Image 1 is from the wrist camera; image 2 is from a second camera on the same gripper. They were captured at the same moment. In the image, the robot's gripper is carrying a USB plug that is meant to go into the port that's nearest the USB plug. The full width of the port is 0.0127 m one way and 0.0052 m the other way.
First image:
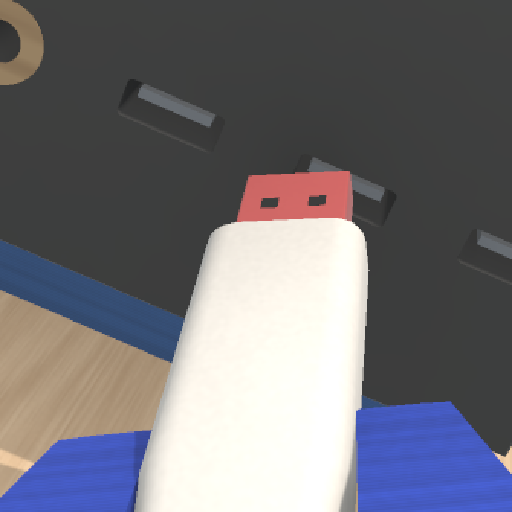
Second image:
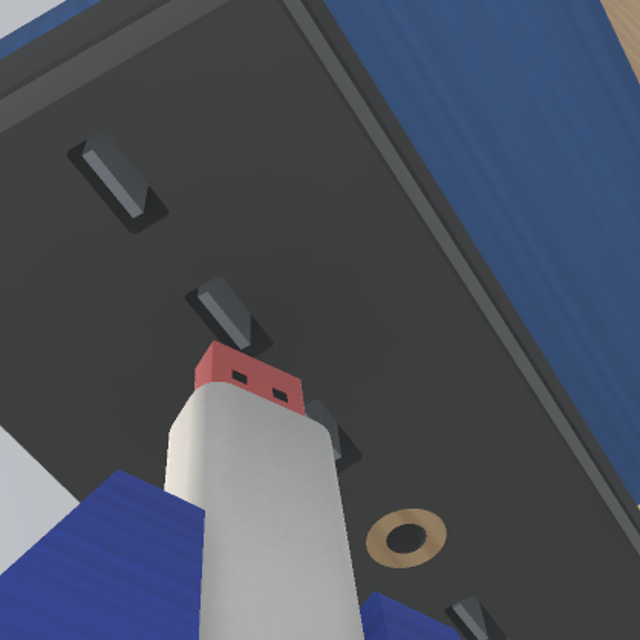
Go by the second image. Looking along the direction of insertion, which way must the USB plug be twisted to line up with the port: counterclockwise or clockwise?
clockwise

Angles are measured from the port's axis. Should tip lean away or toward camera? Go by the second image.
toward

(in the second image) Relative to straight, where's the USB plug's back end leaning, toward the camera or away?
It's leaning toward the camera.

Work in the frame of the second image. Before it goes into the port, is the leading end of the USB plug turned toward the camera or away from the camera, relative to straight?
away

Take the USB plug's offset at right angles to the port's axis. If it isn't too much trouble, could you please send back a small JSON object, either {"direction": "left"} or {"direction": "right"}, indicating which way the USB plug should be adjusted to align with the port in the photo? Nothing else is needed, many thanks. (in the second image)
{"direction": "left"}

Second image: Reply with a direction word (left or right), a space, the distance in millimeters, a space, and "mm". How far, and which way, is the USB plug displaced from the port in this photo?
right 2 mm

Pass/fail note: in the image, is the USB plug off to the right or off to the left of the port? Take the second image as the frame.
Off to the right

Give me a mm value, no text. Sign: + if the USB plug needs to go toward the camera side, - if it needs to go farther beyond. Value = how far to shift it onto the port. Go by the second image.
4

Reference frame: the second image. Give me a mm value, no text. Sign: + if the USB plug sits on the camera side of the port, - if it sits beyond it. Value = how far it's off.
-4
